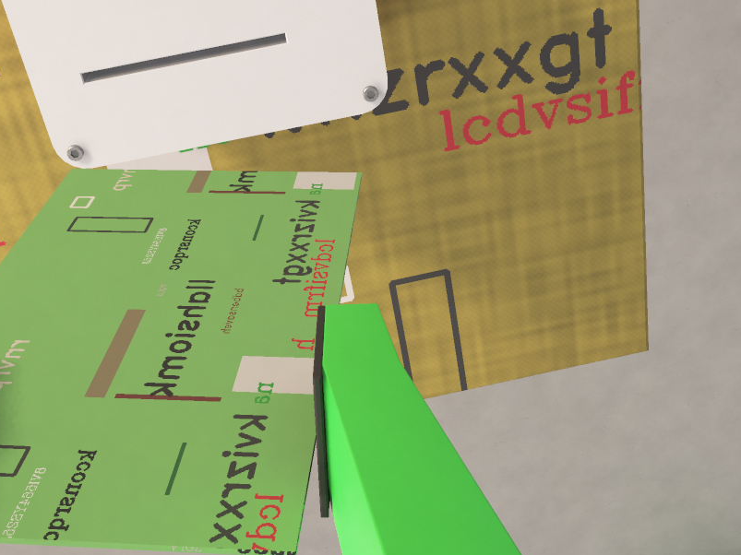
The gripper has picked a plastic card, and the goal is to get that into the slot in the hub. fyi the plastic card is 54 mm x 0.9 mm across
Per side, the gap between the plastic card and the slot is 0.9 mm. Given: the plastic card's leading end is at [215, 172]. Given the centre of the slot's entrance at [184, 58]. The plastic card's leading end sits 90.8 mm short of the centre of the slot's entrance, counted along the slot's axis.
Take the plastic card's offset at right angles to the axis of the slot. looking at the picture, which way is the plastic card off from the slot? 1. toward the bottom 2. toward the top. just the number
2
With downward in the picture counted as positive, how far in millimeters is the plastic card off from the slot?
-2.2 mm
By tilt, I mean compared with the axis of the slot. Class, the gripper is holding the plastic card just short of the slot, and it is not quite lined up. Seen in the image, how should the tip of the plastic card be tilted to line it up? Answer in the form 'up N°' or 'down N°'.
down 5.6°
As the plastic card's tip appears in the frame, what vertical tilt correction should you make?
Tip tilted down
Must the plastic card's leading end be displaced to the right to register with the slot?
No
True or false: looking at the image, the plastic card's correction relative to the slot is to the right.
False
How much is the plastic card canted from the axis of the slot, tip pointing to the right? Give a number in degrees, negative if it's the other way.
11.4
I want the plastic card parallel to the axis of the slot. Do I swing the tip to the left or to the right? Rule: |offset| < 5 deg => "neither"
Left
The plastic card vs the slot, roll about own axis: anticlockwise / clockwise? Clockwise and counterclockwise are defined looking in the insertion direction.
Clockwise
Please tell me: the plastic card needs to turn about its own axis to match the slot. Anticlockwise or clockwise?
Anticlockwise
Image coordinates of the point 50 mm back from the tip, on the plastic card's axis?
[138, 337]
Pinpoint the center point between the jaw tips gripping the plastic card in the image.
[100, 377]
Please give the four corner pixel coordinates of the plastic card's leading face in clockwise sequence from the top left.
[79, 168], [354, 172], [354, 176], [80, 172]
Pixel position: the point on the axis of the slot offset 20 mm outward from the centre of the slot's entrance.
[180, 79]
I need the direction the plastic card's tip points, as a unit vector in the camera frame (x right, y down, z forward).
[0.08, -0.56, 0.83]
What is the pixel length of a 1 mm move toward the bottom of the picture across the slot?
3.7
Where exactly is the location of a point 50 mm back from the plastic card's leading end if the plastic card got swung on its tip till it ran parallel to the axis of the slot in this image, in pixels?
[207, 307]
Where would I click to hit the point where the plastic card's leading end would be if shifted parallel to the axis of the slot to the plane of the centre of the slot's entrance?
[222, 49]
